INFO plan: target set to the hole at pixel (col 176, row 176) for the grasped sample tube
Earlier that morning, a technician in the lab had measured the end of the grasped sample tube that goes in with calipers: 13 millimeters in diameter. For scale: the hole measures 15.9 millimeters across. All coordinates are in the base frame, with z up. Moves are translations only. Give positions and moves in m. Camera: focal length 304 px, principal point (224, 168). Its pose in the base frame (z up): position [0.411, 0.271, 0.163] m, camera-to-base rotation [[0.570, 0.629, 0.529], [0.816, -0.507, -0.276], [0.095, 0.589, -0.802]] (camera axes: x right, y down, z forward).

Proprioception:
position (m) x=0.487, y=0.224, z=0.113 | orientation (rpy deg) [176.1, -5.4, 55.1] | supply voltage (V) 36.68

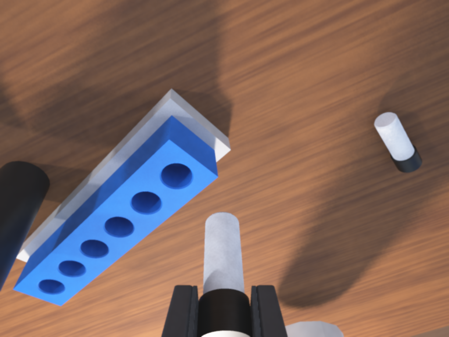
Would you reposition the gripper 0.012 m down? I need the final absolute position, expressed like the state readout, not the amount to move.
x=0.487, y=0.224, z=0.101
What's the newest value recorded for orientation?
[176.1, -5.4, 55.1]
